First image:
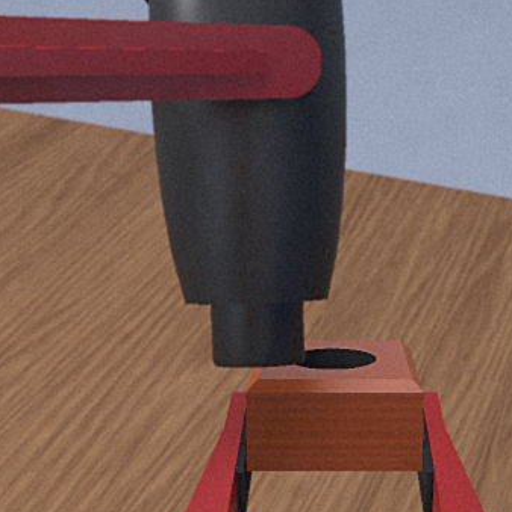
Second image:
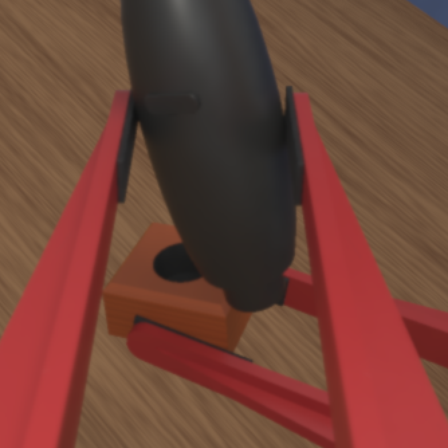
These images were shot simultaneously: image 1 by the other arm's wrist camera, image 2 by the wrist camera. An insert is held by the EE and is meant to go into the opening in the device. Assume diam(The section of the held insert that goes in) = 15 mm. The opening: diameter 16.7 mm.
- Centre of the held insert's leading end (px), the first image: [259, 363]
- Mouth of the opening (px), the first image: [331, 358]
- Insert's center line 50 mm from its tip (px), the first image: [248, 52]
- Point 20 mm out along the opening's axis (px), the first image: [331, 252]
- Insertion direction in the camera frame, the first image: [0.00, 0.98, 0.20]
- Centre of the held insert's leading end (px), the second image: [255, 292]
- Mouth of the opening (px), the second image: [184, 261]
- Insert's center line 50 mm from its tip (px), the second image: [210, 110]
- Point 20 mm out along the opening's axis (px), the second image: [177, 197]
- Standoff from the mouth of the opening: 0.005 m
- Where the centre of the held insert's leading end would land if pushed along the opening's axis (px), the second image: [256, 308]
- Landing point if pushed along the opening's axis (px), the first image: [259, 393]

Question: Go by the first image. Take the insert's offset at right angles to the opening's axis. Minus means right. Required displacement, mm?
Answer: -13 mm

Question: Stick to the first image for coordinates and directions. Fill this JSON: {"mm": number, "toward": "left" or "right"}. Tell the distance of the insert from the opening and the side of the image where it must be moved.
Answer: {"mm": 13, "toward": "right"}

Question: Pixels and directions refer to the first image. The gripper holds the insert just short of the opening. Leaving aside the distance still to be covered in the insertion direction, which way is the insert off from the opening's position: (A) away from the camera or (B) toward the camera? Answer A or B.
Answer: B

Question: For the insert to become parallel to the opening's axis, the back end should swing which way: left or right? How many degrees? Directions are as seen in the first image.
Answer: Right, 1°

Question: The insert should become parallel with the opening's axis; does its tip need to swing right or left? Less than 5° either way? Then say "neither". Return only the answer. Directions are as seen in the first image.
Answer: neither

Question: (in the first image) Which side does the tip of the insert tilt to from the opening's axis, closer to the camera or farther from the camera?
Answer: Closer

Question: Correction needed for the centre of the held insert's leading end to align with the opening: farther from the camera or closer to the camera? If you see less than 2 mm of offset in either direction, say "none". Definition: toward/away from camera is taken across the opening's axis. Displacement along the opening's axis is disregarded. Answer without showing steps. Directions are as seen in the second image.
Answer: Farther

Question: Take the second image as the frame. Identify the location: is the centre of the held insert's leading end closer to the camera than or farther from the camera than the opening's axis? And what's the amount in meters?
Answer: Closer, 0.020 m
